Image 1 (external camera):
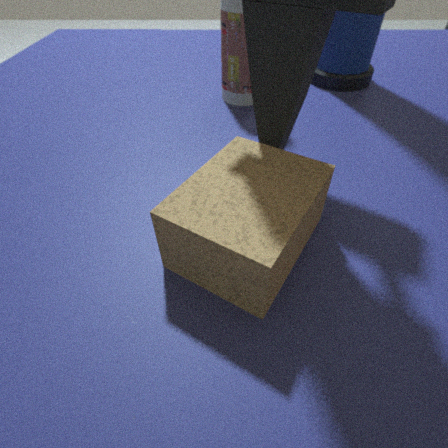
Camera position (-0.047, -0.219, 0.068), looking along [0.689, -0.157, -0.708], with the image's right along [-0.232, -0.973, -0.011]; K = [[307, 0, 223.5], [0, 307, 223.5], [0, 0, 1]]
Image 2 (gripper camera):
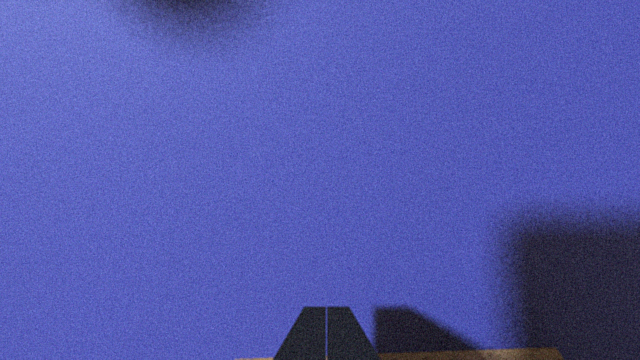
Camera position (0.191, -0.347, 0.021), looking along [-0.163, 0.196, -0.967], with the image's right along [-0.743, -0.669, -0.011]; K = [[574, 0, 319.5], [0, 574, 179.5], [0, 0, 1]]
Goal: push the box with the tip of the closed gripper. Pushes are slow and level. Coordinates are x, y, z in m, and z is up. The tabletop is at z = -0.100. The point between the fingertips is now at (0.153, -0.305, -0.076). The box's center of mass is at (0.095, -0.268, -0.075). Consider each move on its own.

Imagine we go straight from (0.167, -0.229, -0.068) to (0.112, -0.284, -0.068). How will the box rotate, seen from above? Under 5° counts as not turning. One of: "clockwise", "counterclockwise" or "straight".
clockwise

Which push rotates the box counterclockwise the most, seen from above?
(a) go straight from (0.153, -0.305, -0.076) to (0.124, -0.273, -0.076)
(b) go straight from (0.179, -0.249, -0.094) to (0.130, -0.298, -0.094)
(a)

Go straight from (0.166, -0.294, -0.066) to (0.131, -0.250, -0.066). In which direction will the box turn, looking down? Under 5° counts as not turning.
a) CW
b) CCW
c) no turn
b

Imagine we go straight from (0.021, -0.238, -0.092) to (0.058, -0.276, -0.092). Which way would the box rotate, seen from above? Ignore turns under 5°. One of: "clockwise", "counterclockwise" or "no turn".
counterclockwise

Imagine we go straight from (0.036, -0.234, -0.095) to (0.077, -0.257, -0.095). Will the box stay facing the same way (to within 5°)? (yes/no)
yes

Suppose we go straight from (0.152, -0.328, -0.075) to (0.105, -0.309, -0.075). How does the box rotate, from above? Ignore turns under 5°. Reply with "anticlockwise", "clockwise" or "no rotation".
clockwise

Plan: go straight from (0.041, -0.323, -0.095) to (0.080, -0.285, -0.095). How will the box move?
It slides along with almost no turn.

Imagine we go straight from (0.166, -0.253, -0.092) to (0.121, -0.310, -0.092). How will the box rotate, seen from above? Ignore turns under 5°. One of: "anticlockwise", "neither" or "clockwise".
clockwise

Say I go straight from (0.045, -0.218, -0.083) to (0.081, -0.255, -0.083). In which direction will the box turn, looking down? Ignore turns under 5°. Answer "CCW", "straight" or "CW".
straight

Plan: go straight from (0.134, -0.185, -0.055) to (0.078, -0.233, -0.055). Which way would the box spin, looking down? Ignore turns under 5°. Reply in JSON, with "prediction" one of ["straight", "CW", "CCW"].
{"prediction": "CCW"}

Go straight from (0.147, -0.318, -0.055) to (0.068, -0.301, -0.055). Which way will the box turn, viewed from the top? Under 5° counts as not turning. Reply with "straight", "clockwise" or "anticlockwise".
clockwise
